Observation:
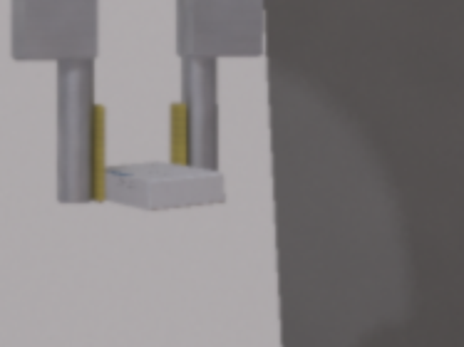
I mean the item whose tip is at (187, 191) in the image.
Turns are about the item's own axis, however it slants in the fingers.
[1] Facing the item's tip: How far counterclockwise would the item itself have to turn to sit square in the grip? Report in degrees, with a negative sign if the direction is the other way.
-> -4
